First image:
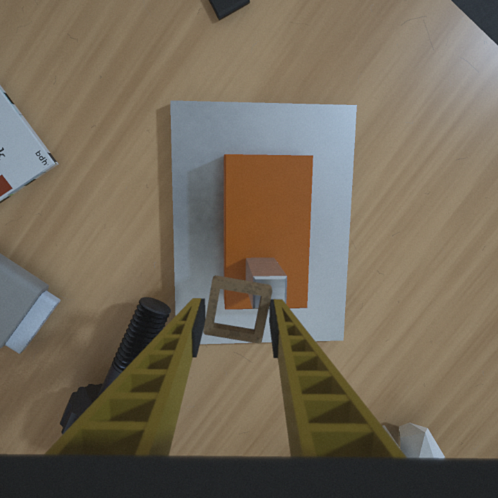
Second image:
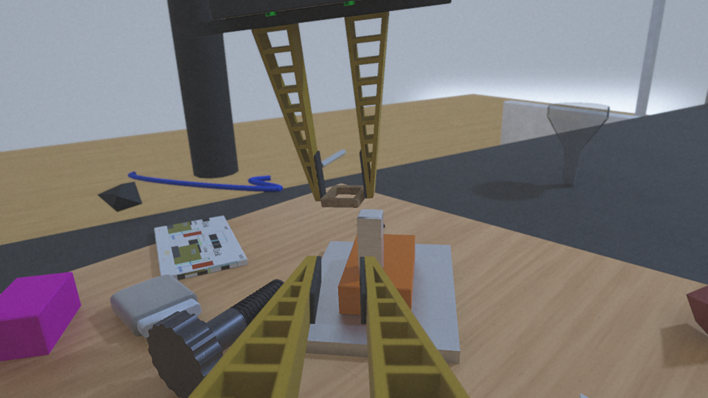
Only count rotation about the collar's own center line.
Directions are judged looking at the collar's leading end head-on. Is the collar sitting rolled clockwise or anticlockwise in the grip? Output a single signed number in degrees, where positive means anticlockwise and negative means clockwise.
+9.6

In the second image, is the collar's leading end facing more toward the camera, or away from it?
Away

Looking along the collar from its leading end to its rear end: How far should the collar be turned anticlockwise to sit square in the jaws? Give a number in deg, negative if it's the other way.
-9.6

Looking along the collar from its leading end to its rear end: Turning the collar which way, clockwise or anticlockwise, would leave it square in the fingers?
Clockwise
